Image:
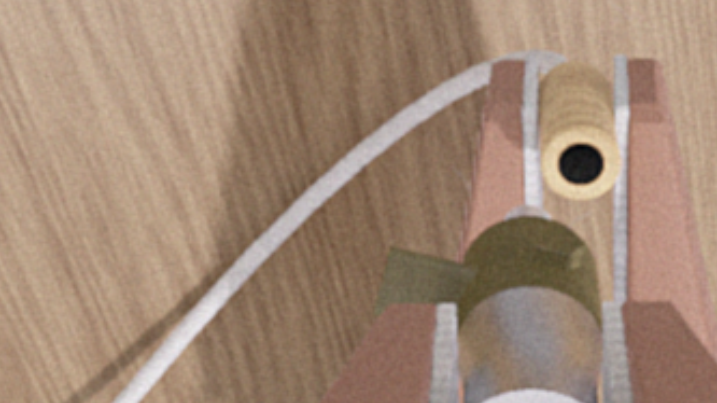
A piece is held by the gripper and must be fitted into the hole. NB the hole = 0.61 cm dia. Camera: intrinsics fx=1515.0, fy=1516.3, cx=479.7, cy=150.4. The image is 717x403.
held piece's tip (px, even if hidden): [527, 224]
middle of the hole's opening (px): [580, 164]
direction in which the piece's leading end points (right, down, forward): [0.02, -0.39, 0.92]
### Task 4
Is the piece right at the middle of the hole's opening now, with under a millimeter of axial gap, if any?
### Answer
no
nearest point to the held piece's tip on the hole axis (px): [584, 201]
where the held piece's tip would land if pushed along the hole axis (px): [526, 186]
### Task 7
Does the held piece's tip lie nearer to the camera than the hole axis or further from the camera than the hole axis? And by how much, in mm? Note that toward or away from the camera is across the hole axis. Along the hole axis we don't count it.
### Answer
further, 2.6 mm
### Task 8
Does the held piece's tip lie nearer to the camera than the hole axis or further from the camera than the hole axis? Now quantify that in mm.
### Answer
further, 2.6 mm
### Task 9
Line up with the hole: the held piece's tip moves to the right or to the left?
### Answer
right
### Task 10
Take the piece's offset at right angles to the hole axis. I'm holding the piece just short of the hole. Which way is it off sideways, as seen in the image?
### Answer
Left.
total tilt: 0°
